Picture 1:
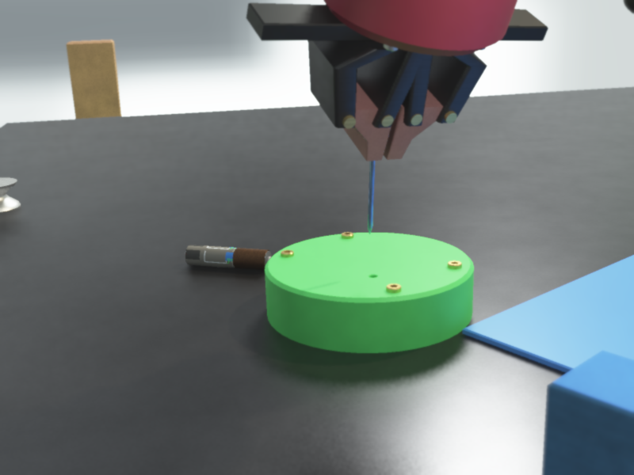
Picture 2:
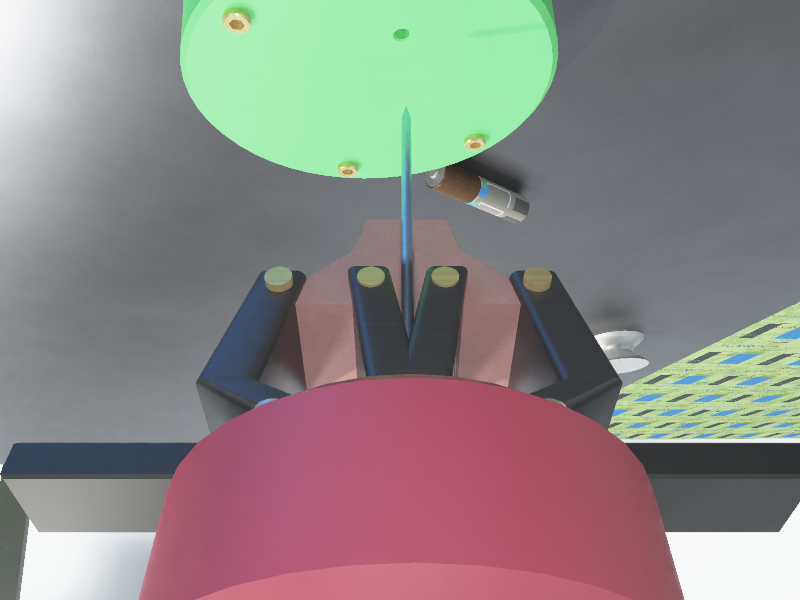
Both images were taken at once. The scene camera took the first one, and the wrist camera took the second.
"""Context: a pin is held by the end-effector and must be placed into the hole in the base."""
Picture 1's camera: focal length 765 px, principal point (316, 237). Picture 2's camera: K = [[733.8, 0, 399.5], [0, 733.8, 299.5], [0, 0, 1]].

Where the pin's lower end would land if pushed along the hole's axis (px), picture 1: (370, 274)
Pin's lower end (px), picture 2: (406, 107)
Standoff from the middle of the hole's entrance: 17 mm
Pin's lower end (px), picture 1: (369, 234)
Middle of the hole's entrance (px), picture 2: (402, 35)
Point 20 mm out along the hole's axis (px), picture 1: (372, 228)
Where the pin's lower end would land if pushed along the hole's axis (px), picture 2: (402, 42)
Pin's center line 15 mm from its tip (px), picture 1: (371, 197)
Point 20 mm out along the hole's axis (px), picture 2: (406, 112)

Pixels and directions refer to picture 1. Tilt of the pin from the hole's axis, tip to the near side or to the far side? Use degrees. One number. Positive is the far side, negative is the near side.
-1

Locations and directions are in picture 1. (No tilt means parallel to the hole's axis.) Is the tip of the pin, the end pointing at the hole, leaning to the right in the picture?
No

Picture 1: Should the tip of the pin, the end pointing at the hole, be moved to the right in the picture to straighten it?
Yes

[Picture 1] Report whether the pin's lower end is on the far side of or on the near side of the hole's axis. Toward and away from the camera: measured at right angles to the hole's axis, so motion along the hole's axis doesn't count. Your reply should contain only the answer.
Far side

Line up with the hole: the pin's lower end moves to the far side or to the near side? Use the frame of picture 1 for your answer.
Near side
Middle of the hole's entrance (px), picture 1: (373, 276)
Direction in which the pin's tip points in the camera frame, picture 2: [0.00, -0.93, 0.37]

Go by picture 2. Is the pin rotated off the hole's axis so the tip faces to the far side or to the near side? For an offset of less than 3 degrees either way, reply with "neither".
neither
